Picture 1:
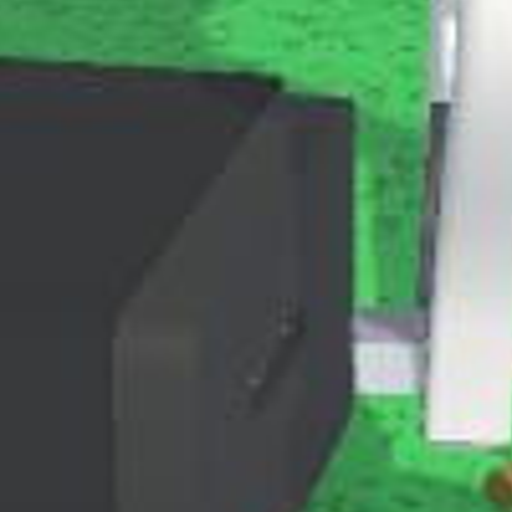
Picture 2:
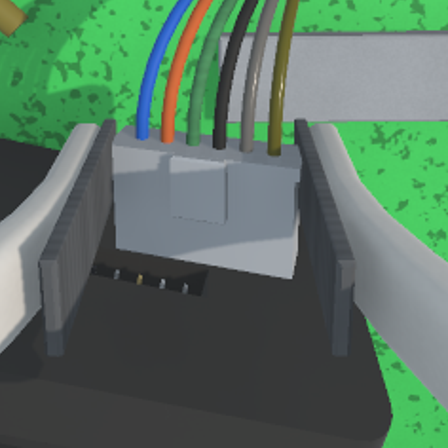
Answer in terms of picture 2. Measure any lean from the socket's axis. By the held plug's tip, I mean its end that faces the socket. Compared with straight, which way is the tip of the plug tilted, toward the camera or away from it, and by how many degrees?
Toward the camera, 2°
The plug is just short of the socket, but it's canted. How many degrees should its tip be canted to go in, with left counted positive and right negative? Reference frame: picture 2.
+14°
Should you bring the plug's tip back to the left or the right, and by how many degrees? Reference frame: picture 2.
The left, 14°
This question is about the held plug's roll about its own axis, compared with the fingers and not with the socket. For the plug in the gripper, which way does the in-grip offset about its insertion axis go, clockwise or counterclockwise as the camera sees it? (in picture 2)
clockwise
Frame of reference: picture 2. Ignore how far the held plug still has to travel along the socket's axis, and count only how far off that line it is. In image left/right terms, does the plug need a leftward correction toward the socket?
Yes
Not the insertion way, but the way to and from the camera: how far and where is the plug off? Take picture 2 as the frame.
7.5 mm too close to the camera
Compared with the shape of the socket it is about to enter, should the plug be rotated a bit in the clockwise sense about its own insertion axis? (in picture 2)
No
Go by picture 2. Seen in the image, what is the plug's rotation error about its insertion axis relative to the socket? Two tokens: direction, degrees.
clockwise 15
